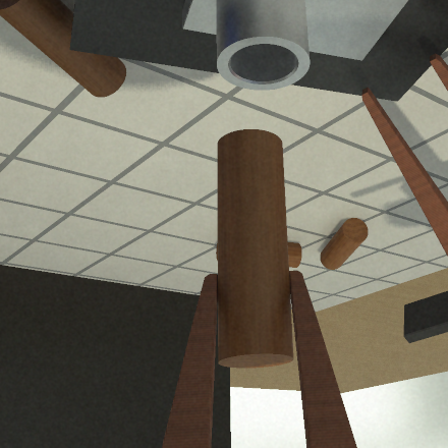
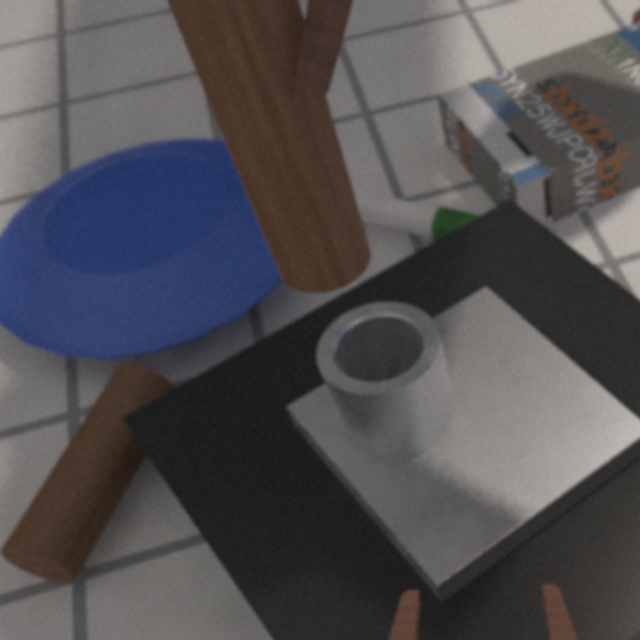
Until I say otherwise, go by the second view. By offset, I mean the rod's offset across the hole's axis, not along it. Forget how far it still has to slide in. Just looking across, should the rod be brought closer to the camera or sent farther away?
closer

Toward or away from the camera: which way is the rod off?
Away from the camera

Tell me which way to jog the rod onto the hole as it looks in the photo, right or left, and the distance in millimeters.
Right, 5 millimeters
